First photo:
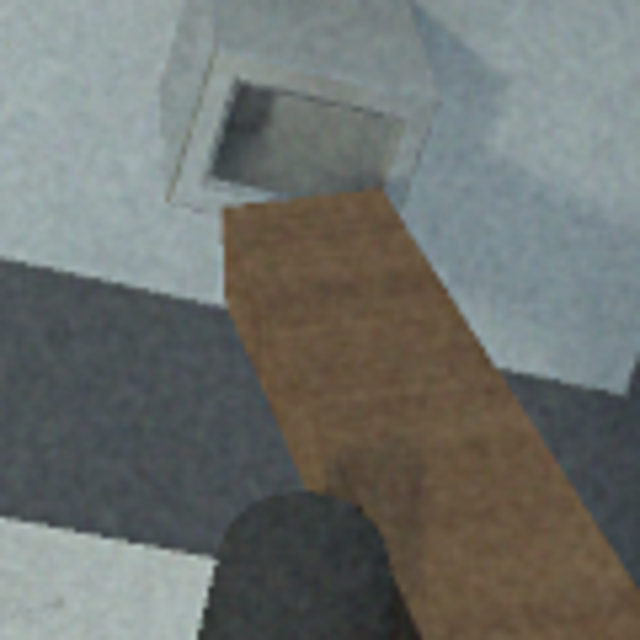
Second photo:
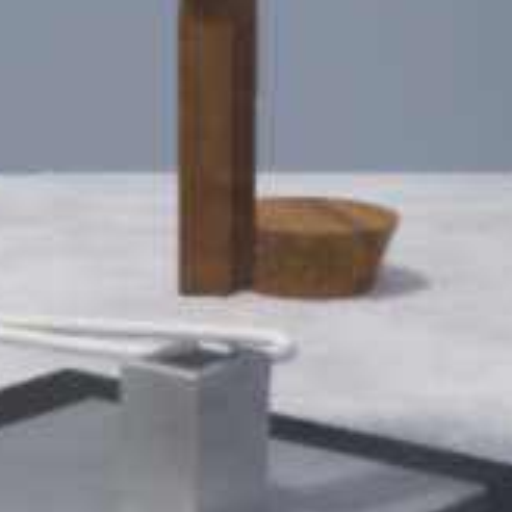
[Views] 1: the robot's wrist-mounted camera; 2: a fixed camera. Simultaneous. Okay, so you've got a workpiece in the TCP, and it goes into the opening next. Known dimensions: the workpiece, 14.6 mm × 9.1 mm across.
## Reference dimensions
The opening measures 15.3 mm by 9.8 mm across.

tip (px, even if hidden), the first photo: [302, 242]
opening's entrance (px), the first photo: [303, 153]
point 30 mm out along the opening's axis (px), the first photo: [330, 297]
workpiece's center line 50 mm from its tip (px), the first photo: [436, 496]
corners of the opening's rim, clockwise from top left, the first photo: [239, 86], [396, 124], [366, 217], [209, 181]
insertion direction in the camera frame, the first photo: [-0.16, -0.34, 0.93]
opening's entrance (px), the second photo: [196, 355]
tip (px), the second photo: [216, 293]
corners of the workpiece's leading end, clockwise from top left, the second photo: [183, 295], [206, 289], [249, 290], [226, 297]
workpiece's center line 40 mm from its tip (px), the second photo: [218, 51]
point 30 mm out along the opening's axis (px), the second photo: [200, 181]
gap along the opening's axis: 11 mm
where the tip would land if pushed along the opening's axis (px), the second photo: [215, 358]
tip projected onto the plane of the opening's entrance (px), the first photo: [293, 189]
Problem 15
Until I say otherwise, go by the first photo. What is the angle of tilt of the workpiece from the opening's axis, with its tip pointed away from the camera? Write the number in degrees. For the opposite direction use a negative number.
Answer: 2
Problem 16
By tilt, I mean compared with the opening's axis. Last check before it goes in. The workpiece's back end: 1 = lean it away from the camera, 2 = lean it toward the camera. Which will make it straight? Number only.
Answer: 1
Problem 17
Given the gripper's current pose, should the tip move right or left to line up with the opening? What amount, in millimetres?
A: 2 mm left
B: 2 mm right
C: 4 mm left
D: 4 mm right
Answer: B
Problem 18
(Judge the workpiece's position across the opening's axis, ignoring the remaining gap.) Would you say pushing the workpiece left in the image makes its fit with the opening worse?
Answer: Yes
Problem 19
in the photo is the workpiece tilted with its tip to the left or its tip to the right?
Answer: left
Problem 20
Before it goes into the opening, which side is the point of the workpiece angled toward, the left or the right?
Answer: It's angled toward the left.
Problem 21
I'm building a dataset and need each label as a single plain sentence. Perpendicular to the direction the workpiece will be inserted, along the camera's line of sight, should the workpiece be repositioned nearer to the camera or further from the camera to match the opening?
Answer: It should be repositioned nearer to the camera.
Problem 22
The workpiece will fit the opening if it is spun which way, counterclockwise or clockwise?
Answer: clockwise
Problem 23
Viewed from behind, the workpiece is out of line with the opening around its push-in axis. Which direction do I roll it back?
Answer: Clockwise
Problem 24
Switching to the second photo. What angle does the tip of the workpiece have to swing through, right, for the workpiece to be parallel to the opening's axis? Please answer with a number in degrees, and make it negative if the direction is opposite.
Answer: -1
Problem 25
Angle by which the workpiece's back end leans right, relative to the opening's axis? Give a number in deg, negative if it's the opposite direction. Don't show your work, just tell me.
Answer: -1
